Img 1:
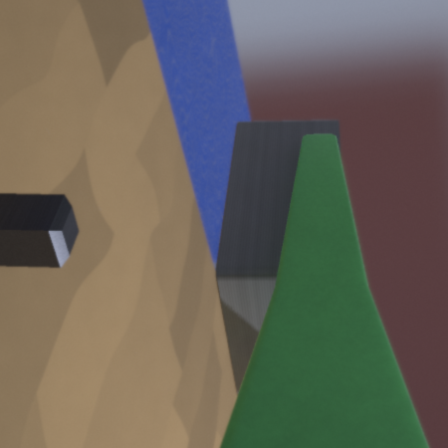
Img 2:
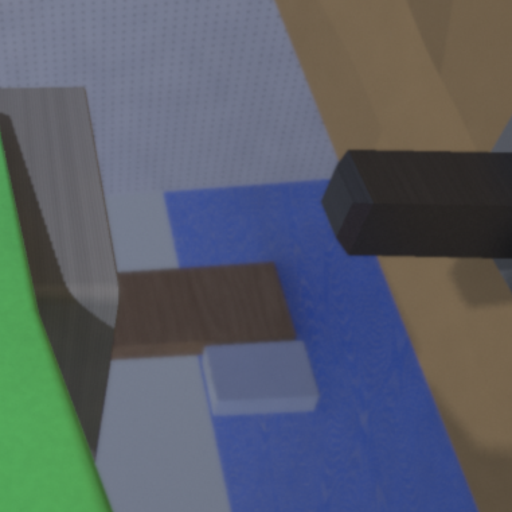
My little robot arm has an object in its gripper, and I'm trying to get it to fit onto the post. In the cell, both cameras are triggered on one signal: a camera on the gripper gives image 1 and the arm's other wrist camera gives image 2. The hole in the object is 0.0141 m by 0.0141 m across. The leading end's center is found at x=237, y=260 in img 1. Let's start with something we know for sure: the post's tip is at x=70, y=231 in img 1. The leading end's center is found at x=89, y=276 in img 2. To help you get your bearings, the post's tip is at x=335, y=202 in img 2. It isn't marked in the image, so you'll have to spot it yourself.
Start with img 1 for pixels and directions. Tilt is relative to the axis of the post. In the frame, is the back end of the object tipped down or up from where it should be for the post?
up
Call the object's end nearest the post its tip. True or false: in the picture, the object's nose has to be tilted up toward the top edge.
True
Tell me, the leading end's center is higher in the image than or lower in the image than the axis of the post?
lower
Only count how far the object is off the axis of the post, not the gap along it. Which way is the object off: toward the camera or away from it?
Toward the camera, 11.8 mm.
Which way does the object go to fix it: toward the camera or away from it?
Away from the camera, 11.8 mm.
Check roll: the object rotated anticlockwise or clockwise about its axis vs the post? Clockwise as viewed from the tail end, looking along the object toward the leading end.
anticlockwise
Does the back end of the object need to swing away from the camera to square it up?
Yes
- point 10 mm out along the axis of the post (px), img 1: x=114, y=232
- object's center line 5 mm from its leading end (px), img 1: x=261, y=260
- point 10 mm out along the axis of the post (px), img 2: x=271, y=200
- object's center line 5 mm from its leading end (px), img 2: x=55, y=276
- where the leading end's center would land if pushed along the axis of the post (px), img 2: x=350, y=282
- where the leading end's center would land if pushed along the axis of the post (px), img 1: x=49, y=256
